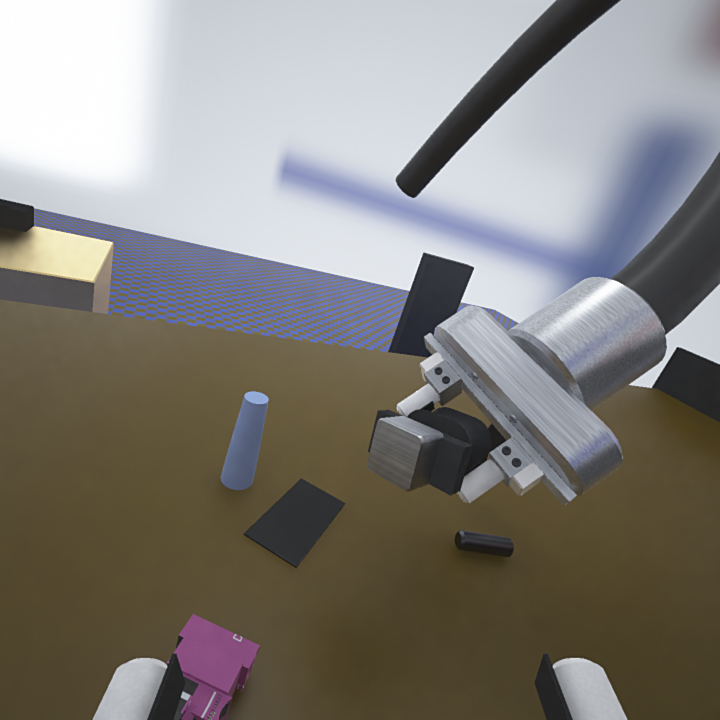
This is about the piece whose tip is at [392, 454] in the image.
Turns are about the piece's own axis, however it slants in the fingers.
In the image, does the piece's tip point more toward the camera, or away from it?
Toward

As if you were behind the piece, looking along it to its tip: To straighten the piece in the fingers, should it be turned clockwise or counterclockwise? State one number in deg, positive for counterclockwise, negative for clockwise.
29

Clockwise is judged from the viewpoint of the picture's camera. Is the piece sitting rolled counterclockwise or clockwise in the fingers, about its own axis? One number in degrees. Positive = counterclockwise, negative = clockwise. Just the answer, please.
29

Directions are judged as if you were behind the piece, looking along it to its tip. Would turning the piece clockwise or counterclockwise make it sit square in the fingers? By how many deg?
29 degrees counterclockwise
